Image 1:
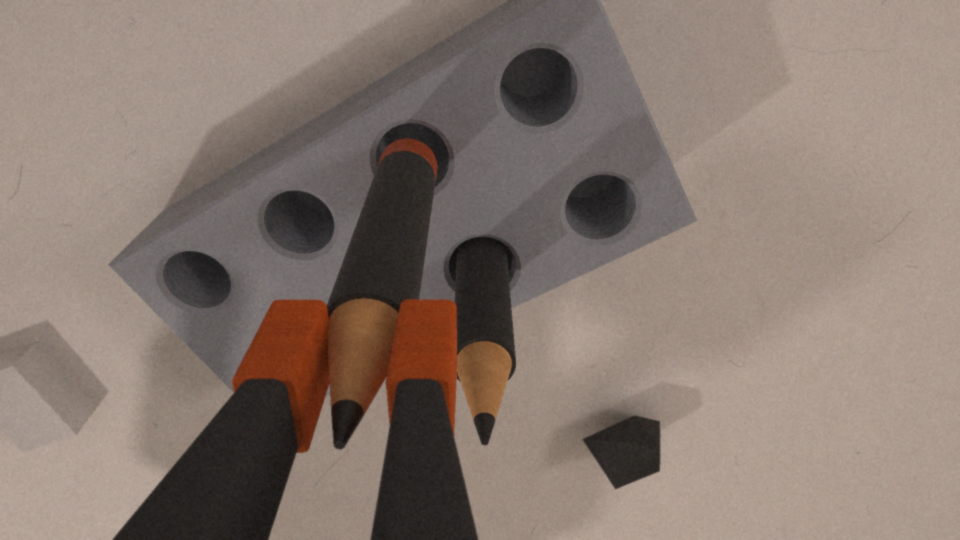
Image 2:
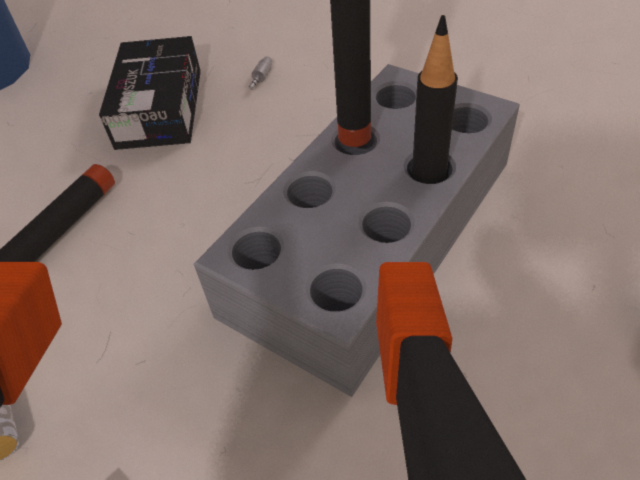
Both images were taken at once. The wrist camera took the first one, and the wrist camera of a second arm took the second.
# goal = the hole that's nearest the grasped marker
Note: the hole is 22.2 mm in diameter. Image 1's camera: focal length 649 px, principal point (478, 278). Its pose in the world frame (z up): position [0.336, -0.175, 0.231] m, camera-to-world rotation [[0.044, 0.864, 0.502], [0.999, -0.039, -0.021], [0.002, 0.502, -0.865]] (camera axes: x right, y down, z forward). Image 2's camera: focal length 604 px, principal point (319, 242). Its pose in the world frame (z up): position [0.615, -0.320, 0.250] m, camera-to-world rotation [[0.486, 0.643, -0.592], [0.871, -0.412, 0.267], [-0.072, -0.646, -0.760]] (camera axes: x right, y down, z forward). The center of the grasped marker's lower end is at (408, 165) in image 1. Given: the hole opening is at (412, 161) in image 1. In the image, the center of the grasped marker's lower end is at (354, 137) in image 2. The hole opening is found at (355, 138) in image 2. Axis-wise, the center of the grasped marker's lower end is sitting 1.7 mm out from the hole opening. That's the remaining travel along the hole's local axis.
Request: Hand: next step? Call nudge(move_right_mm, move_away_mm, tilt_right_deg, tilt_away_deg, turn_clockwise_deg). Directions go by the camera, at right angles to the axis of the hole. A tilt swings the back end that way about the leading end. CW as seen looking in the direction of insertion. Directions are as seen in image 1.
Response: nudge(0.6, -0.9, 0, 0, 0)
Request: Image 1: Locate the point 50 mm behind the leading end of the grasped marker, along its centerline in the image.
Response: (389, 241)
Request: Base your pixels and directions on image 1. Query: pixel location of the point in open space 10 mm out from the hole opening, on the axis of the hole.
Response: (409, 173)
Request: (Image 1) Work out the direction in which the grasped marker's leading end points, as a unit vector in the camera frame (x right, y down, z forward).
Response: [0.00, -0.50, 0.86]
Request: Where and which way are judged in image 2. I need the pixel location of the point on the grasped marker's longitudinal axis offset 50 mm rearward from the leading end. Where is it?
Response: (351, 51)
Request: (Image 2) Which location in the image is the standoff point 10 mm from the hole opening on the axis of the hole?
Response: (355, 123)
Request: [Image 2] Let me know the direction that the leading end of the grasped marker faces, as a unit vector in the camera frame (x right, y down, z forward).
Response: [0.07, 0.65, 0.76]
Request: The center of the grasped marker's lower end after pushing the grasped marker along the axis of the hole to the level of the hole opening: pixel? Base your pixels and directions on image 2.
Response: (354, 139)
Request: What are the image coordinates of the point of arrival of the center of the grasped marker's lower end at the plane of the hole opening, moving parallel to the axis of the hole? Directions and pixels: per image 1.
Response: (409, 163)
